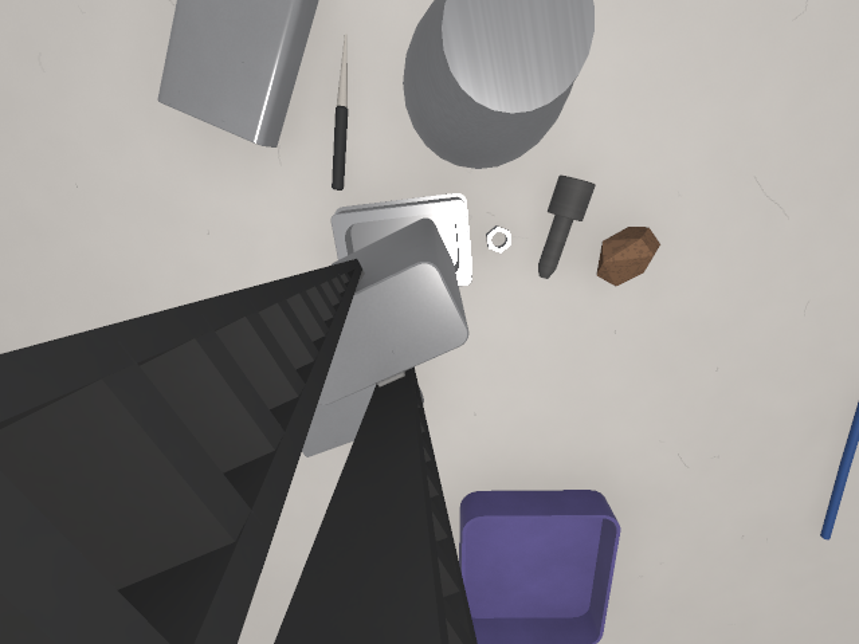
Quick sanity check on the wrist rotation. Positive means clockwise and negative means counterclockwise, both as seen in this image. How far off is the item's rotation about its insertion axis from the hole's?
-19°
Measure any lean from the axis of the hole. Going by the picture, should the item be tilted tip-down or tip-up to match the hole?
tip-down
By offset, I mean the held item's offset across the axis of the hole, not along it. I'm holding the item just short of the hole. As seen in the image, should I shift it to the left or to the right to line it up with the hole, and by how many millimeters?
To the right, 3 mm
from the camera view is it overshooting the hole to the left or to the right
to the left
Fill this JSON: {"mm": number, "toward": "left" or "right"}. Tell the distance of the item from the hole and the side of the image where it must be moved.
{"mm": 3, "toward": "right"}
